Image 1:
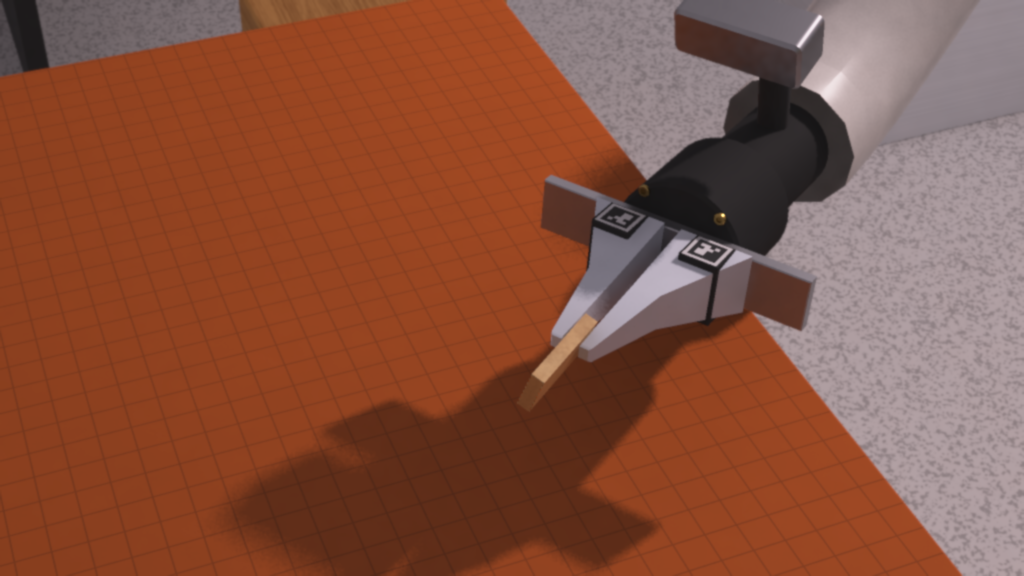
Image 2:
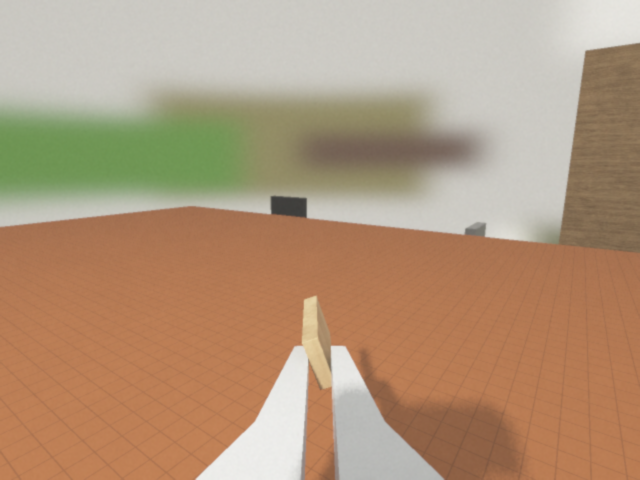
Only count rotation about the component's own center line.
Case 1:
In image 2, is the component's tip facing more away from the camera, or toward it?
away
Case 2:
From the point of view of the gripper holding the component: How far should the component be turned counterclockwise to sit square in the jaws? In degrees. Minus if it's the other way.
-19
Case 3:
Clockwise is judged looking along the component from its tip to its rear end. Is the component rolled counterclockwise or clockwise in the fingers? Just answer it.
clockwise
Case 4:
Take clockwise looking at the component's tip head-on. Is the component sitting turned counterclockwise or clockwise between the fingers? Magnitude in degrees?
19° clockwise
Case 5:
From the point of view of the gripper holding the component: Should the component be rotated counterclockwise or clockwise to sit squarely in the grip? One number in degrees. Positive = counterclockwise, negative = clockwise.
-19
